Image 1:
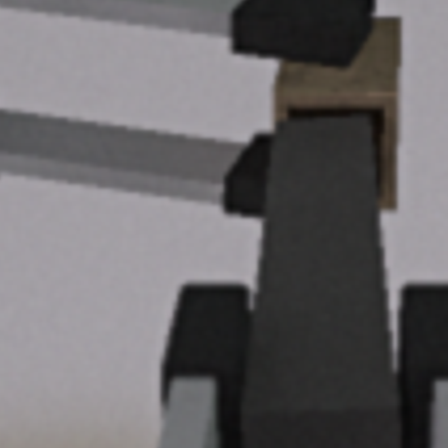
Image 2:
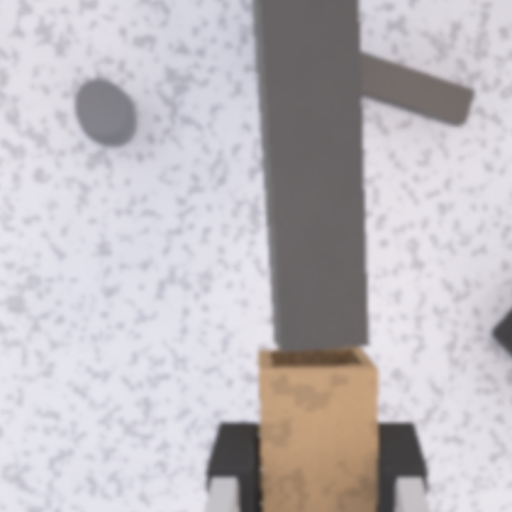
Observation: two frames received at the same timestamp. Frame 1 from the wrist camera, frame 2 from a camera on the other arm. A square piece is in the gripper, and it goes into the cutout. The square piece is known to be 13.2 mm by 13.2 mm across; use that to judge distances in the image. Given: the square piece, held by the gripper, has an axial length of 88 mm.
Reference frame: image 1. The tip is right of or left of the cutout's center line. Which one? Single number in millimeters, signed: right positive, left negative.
-1

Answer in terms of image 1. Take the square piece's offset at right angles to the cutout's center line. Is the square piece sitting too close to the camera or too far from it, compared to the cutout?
Too far

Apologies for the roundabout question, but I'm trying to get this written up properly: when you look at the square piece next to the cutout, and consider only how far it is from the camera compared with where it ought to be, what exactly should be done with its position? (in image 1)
Move it closer to the camera

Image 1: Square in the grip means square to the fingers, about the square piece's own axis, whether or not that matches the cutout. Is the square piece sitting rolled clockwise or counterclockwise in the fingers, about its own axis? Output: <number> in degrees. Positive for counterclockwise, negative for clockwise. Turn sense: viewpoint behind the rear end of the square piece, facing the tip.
3

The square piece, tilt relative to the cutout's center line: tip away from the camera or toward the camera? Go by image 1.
Away

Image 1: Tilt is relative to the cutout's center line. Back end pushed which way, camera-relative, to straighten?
Away from the camera.

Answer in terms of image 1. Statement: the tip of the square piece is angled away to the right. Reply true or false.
false

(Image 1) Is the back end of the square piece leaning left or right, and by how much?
Right, 3°

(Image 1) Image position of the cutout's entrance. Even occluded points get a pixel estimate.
[335, 153]

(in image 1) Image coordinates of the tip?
[325, 163]

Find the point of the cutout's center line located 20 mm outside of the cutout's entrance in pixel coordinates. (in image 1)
[327, 204]

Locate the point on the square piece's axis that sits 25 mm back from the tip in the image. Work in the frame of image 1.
[325, 224]

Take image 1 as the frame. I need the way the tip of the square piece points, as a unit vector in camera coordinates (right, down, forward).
[0.00, -0.48, 0.88]

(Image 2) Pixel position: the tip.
[319, 344]

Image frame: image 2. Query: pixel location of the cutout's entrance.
[314, 357]

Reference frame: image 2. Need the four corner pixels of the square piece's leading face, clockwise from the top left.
[273, 342], [353, 337], [369, 346], [281, 351]

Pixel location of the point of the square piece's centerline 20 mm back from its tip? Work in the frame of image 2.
[313, 208]

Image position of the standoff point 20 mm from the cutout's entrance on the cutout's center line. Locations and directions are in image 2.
[312, 224]

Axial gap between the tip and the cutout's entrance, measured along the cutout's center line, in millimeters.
2 mm

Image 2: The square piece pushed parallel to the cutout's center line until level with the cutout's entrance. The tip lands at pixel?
[319, 358]

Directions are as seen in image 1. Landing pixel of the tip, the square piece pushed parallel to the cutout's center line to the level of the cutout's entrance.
[326, 158]

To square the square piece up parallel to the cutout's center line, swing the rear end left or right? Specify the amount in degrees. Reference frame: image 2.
Right, 2°

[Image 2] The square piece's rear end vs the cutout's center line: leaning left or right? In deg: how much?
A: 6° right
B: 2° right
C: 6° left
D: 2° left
D

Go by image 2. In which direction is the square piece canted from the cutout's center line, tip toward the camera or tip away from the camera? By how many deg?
Toward, 3°

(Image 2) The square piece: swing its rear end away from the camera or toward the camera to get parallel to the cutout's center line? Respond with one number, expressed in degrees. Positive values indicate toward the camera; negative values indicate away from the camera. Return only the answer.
3
